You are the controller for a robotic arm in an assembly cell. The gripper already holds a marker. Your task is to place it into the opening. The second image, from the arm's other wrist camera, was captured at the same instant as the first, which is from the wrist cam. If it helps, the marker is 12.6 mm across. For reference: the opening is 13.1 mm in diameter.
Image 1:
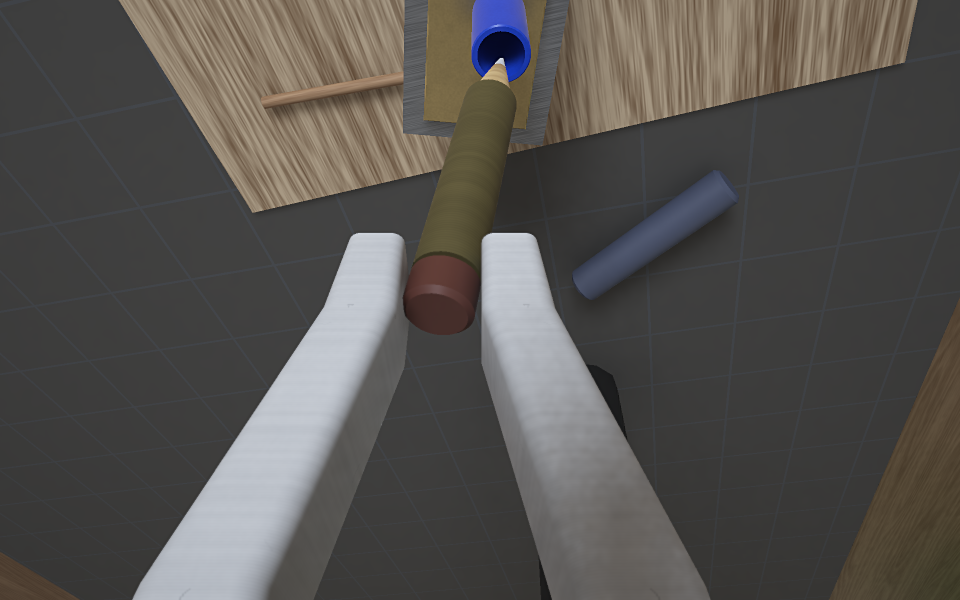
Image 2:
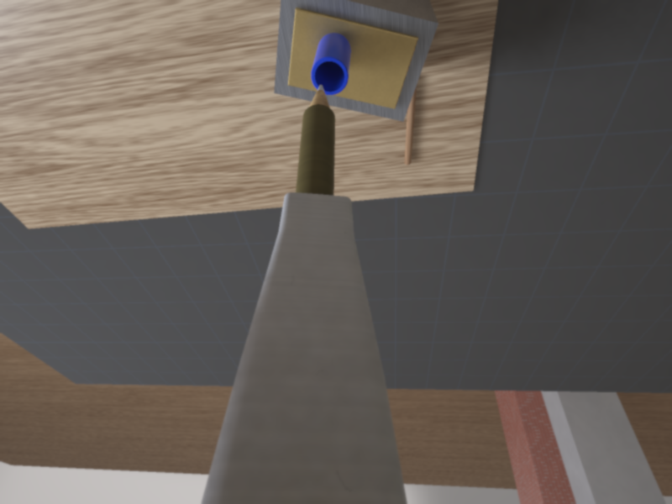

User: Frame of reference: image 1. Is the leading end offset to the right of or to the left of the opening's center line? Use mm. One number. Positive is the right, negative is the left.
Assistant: 0
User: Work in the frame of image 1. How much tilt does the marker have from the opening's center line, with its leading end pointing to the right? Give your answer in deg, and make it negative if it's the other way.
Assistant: 8.6
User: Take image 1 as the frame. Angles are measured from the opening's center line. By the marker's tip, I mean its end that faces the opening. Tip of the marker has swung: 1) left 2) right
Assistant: 2
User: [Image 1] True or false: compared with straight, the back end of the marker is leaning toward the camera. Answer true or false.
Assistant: false
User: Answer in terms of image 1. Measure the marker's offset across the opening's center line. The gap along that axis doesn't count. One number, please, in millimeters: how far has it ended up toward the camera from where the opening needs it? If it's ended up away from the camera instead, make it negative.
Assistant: +3 mm
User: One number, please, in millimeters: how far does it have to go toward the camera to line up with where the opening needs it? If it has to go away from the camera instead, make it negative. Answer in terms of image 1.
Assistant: -3 mm
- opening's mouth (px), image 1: (501, 55)
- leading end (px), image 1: (501, 60)
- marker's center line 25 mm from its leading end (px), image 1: (488, 111)
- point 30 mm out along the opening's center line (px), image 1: (504, 107)
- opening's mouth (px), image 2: (329, 76)
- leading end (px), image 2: (321, 86)
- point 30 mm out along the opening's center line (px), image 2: (323, 109)
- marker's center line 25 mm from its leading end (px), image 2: (318, 124)
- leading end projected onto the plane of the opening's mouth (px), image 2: (323, 76)
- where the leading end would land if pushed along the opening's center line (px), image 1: (500, 44)
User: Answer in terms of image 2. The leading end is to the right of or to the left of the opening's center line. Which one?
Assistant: left
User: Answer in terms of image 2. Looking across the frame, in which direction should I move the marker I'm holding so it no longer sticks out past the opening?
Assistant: To the right.
